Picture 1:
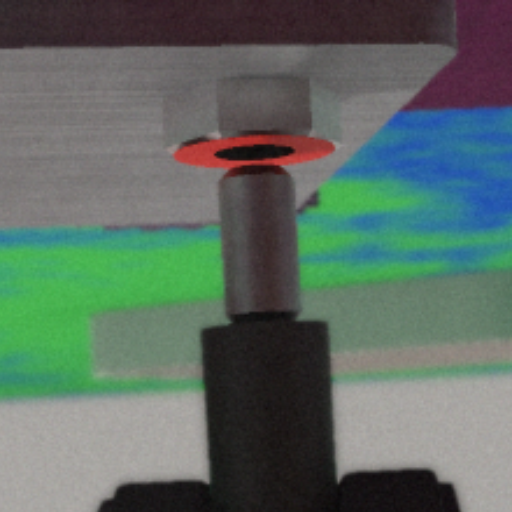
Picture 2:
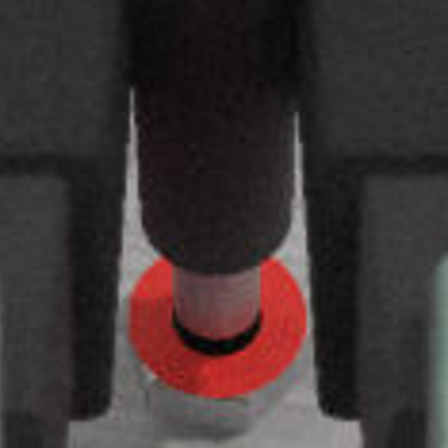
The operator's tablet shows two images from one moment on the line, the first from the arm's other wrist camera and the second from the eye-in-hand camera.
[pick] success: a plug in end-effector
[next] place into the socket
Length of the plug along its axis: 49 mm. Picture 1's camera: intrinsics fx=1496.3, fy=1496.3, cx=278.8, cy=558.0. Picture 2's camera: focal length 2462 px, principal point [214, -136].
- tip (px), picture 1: [255, 169]
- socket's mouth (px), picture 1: [254, 152]
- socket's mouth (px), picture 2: [217, 317]
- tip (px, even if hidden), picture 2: [217, 307]
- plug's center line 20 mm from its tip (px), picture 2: [215, 121]
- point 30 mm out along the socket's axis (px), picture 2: [217, 25]
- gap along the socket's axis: 1 mm
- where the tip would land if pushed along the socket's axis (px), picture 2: [217, 317]
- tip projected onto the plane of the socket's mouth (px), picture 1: [254, 152]

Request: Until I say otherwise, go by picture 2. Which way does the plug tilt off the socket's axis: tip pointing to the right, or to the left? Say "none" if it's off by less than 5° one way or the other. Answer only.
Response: none
